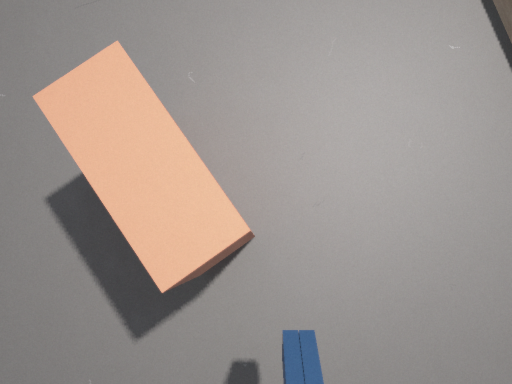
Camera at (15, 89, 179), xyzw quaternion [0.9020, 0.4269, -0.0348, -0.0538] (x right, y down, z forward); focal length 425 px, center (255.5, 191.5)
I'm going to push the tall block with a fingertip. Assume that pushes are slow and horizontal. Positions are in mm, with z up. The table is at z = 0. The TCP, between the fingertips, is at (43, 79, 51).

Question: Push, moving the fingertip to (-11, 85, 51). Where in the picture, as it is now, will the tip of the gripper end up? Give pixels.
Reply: (199, 189)

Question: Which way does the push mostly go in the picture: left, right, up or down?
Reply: up

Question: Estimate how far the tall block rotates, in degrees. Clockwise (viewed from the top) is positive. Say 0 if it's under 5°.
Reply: -10
